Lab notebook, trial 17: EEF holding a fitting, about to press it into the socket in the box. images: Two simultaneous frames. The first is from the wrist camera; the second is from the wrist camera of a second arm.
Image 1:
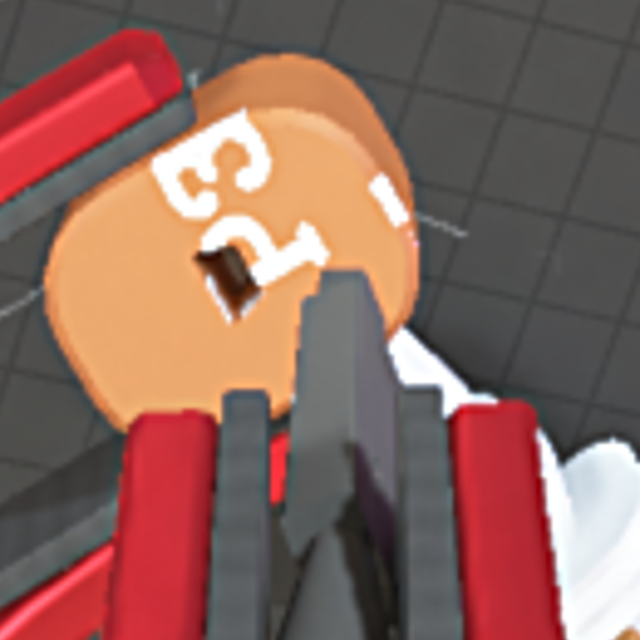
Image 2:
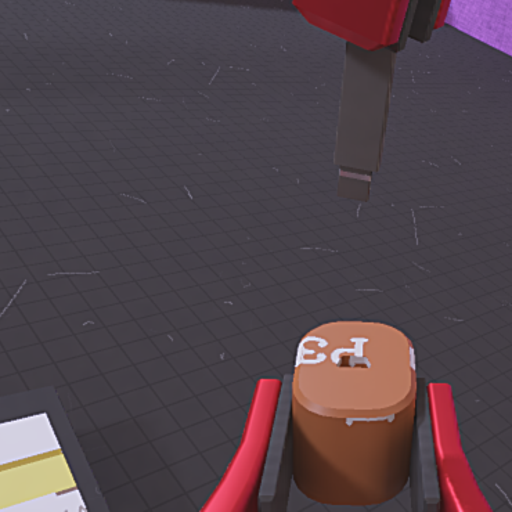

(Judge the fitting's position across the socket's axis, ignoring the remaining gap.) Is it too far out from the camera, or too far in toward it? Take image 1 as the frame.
Too far in toward the camera, 6.5 mm.
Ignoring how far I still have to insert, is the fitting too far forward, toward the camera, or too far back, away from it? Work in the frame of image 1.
It's too far forward.
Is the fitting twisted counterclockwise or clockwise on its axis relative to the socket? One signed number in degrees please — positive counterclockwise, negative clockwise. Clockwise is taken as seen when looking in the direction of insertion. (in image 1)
-9.2
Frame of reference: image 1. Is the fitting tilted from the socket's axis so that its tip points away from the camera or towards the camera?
towards
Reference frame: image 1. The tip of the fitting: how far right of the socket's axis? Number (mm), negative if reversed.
7.9
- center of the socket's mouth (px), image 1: (230, 279)
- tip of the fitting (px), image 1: (354, 301)
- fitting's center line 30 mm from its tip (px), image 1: (342, 560)
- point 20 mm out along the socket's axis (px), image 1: (217, 377)
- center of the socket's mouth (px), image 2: (353, 361)
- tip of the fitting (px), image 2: (353, 195)
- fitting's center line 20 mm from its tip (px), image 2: (367, 79)
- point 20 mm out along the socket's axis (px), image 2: (358, 253)
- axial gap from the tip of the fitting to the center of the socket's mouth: 25.2 mm
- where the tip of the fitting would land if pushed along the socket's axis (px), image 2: (348, 325)
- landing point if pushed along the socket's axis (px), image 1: (351, 188)
